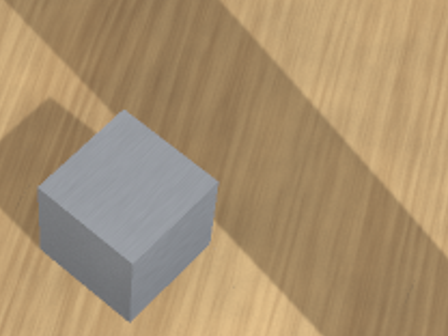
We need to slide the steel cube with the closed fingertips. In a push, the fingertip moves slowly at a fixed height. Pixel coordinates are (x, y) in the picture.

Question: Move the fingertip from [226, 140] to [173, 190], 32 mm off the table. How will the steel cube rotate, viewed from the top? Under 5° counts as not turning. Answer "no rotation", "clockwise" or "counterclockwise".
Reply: clockwise
